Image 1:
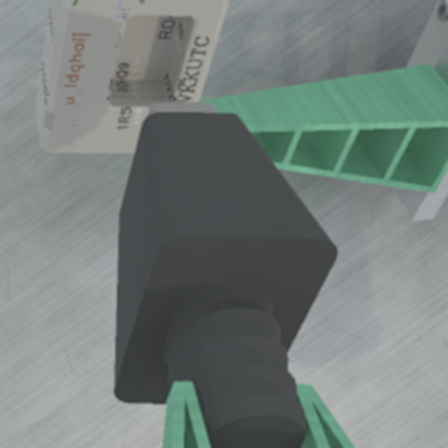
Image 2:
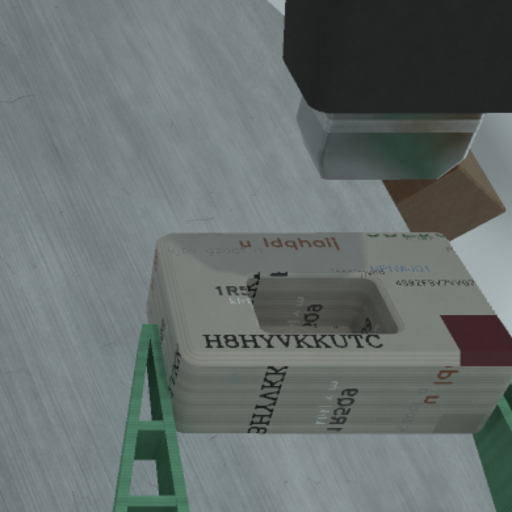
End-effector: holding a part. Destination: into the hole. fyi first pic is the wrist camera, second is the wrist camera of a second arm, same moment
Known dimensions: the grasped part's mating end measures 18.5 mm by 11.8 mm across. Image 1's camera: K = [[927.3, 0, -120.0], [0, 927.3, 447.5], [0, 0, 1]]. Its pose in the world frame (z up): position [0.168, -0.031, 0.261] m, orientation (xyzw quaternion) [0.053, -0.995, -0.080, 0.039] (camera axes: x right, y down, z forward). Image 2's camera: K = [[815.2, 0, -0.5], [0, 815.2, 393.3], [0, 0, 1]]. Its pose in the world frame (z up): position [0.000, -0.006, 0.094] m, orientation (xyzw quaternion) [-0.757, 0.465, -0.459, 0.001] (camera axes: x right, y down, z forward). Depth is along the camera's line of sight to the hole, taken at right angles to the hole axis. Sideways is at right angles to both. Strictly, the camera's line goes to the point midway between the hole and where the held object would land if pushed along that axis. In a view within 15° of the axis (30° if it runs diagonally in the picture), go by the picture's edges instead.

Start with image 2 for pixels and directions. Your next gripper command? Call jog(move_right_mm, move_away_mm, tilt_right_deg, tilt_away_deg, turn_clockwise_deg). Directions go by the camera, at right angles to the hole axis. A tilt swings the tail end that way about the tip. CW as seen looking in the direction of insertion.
jog(0.0, 0.0, 0, 0, 0)
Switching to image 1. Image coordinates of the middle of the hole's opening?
(150, 65)
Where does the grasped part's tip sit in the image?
(167, 135)
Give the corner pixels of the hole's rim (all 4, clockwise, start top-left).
(127, 17), (197, 18), (171, 109), (107, 108)
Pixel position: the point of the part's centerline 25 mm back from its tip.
(189, 222)
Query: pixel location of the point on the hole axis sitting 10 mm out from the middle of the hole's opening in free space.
(157, 93)
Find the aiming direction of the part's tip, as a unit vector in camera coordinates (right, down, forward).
[0.03, -0.81, 0.58]
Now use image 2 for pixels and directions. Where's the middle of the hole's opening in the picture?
(320, 301)
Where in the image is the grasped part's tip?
(369, 160)
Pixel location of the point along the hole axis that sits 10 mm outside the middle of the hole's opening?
(339, 247)
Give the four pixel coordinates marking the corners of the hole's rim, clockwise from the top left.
(244, 274), (373, 274), (403, 331), (263, 331)
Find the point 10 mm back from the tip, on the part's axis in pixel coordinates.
(394, 87)
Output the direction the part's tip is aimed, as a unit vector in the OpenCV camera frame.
[0.01, 0.70, 0.71]
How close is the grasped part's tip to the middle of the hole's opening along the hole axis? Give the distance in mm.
23.9 mm
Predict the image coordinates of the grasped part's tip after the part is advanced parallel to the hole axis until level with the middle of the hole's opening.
(320, 301)
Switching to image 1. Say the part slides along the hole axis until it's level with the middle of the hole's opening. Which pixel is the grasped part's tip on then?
(150, 65)
